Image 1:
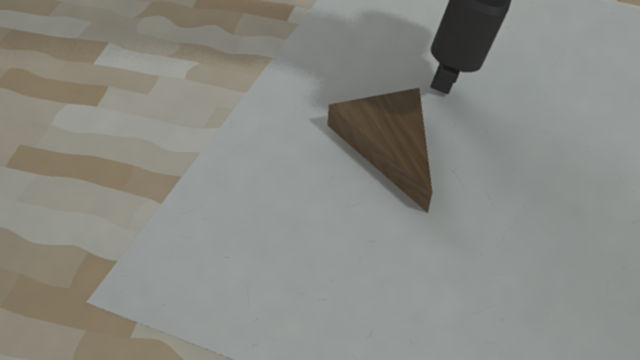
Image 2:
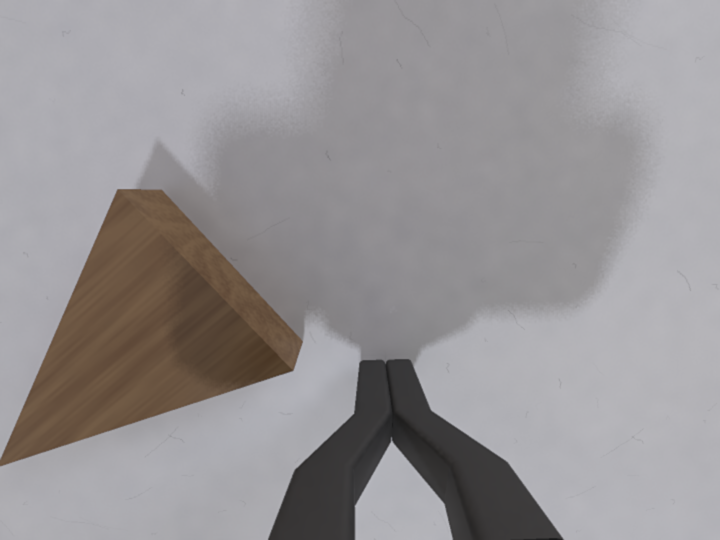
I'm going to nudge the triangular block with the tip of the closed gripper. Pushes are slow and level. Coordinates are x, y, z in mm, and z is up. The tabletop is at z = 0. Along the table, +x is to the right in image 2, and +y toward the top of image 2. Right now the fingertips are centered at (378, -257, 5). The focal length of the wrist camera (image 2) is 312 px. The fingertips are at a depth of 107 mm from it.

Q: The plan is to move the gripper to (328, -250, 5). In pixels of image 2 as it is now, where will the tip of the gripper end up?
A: (235, 359)

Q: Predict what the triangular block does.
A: It slides, and turns counterclockwise by about 15° (seen from above).

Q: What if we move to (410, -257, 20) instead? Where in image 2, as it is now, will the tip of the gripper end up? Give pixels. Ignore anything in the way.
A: (496, 404)

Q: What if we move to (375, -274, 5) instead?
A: (375, 418)

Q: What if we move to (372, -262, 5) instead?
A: (366, 389)

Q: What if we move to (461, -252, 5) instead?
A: (623, 361)

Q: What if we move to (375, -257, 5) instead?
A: (374, 376)
